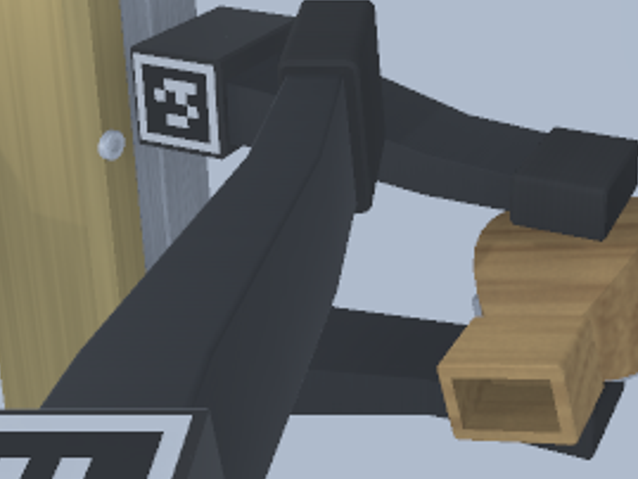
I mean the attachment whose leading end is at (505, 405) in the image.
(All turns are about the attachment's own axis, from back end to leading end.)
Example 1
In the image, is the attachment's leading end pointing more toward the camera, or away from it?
Toward

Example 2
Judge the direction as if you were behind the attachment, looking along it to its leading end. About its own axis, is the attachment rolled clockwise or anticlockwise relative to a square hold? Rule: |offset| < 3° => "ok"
Clockwise
